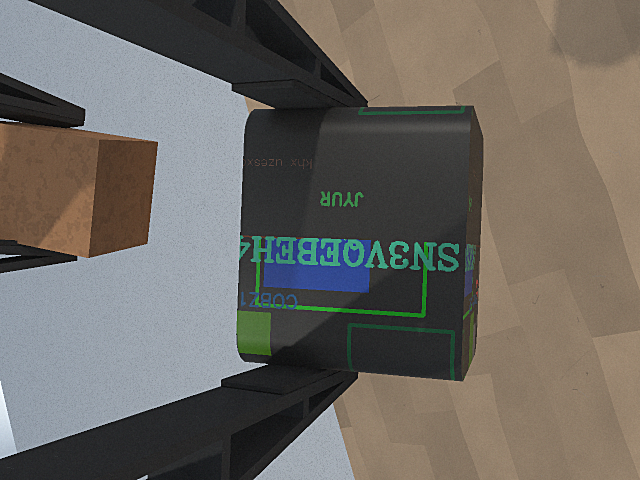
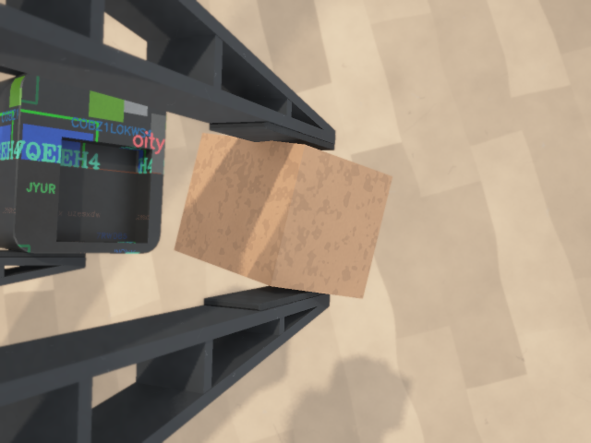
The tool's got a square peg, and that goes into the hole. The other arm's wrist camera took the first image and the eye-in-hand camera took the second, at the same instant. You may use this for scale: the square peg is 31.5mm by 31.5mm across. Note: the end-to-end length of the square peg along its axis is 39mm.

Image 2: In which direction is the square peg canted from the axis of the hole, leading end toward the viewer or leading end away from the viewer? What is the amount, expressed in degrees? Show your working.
If it were straight, the square peg would be seen about 40° from end-on
It's seen about 38° from end-on
Its rear end leans 40 - 38 = 2° toward the viewer, so its leading end points away from the viewer
Answer: Away, 2°
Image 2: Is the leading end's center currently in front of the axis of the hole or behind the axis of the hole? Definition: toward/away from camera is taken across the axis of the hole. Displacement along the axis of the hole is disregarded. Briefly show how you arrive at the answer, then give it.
Image 2: leading end at (234,203), hole at (107,192)
Image 1: leading end at (125,196), hole at (286,206)
Let g be the gap along the axis, d the offset away from image 2's camera, and s the offset downward in image 2
s ≈ 3.0 mm
In image 2 it looks 34.0 mm out along the axis: 0.48 g + 0.88 d - 0.01 s = 34.0
In image 1 it looks 45.5 mm out along the axis: 0.95 g - 0.32 d - 0.04 s = 45.5
Solving: g = 51.6 mm, d = 10.5 mm
Answer: Behind
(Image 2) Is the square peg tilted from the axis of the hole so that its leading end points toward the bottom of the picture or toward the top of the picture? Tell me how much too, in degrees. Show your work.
Leading end at (234,203)
30 mm back along its center line: (308,220)
If it were straight, that would be at (313,203)
The difference has a component of 16.8 px toward the bottom of the picture
At about 4.09 px/mm, that's 16.8 / 4.09 = 4.1 mm
Its rear end leans asin(4.1 / 30) = 8° that way, so its leading end points toward the top of the picture
Answer: Up, 8°
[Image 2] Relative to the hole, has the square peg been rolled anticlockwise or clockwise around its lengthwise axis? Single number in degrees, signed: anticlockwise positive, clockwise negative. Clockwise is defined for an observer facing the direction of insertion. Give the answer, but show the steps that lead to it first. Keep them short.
Across its leading end, its midline runs from (221,258) to (248,147)
Matched to the hole, that would run from (227,258) to (242,146)
So it's rolled about 7° clockwise
Answer: -7
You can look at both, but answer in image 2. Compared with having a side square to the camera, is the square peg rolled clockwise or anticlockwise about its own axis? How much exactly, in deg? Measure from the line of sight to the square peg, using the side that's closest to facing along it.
0°
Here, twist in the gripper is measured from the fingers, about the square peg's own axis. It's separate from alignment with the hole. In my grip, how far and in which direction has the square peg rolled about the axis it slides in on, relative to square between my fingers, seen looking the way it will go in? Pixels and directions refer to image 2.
9° clockwise
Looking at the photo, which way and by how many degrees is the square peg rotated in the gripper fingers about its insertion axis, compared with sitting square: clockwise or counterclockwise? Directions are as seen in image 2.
clockwise, 9°
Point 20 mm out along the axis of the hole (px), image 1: (212,204)
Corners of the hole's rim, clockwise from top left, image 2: (61,136), (152,149), (147,243), (56,241)
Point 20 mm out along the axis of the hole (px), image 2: (140,192)
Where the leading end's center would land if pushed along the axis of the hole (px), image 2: (135,202)
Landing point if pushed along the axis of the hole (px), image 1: (299,199)
